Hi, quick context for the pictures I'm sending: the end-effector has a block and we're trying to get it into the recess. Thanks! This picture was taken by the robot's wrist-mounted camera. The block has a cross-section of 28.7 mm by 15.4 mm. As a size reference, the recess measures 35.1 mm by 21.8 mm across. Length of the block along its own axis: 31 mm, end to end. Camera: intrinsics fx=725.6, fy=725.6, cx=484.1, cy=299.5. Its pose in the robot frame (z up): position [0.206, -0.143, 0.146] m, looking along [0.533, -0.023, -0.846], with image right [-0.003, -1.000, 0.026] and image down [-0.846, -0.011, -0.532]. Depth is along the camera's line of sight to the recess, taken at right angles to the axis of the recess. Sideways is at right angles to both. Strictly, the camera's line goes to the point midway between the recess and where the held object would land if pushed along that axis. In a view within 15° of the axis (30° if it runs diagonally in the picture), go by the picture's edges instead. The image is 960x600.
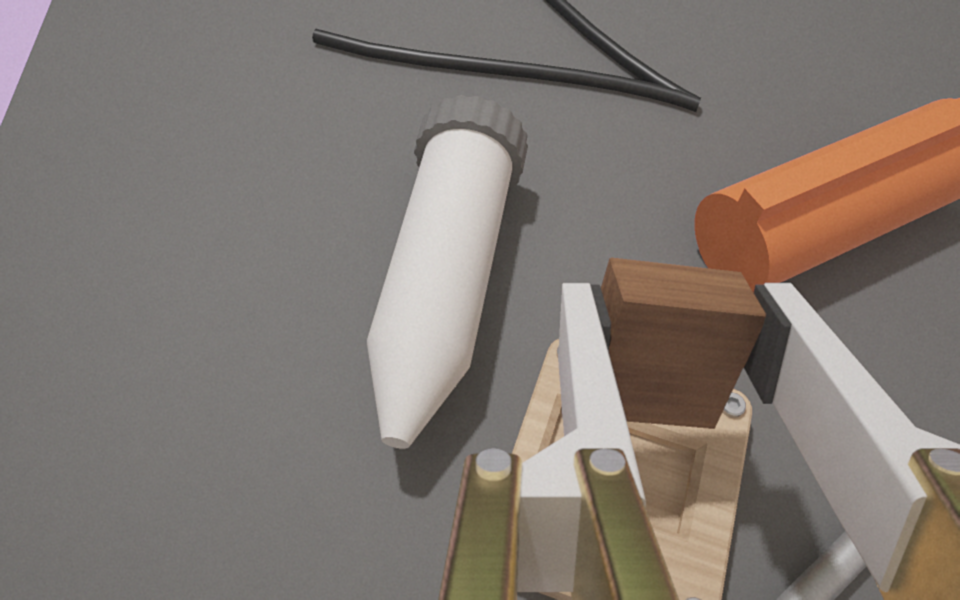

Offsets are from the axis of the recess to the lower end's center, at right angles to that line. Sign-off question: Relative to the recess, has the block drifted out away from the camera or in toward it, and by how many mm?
Out away from the camera, 7 mm

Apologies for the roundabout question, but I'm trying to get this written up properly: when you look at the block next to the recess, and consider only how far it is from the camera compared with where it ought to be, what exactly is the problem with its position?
It's too far from the camera

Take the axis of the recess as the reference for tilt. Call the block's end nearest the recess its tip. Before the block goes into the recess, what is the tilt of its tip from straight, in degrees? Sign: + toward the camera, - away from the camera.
+23°

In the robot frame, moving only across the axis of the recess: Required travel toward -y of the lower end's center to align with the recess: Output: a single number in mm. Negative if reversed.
-2

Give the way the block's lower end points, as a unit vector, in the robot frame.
[-0.38, 0.13, -0.91]

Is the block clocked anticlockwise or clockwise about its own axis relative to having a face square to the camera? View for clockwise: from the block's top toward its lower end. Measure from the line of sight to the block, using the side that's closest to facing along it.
anticlockwise

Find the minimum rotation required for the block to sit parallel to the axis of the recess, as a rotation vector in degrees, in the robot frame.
[-8, -23, 0]

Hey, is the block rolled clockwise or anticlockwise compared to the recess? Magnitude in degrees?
anticlockwise, 19°

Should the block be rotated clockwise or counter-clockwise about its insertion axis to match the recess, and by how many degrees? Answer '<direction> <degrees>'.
clockwise 19
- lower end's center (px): (643, 400)
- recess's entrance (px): (619, 463)
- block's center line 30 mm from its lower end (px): (684, 290)
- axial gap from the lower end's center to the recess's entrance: 22 mm
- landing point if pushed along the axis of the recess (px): (624, 436)
